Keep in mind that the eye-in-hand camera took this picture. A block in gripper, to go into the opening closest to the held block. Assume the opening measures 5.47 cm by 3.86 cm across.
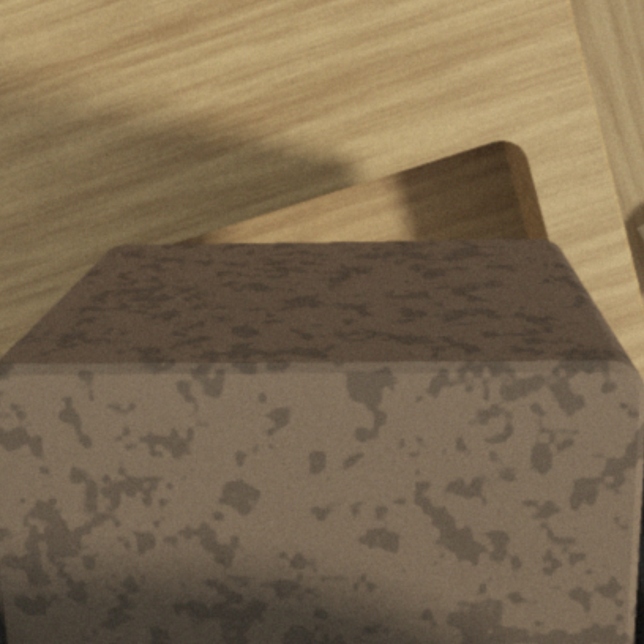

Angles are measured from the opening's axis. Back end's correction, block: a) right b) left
a

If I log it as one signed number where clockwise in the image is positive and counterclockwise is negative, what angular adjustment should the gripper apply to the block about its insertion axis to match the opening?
-16.2°

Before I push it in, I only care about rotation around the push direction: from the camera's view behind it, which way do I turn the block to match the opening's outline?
Counterclockwise

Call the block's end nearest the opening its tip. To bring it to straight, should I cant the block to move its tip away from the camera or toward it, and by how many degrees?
Tip toward the camera, 2.8°

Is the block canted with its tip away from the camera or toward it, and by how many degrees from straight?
Tip away from the camera, 2.8°

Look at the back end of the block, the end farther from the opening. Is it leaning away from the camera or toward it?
Toward it

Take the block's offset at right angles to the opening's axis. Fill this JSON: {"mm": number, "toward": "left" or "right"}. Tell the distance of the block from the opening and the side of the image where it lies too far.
{"mm": 4.7, "toward": "left"}

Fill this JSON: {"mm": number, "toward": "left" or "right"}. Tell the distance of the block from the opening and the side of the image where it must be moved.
{"mm": 4.7, "toward": "right"}

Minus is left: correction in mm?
4.7 mm
